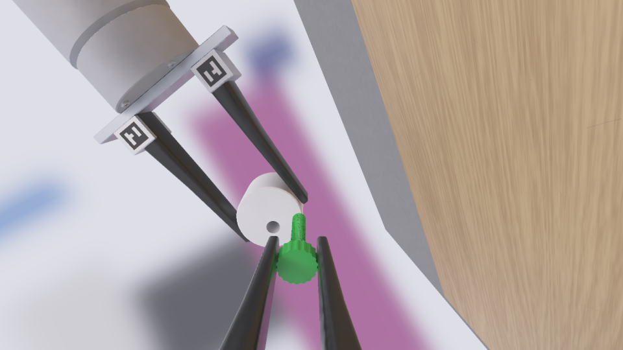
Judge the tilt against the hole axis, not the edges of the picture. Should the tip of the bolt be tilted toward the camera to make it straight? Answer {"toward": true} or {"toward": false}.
{"toward": false}

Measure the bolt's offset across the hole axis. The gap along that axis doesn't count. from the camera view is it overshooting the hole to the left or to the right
to the right

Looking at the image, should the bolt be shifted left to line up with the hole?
Yes

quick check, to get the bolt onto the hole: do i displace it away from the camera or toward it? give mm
away from the camera, 14.6 mm

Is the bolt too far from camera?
No

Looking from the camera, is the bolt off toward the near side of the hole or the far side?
Near side
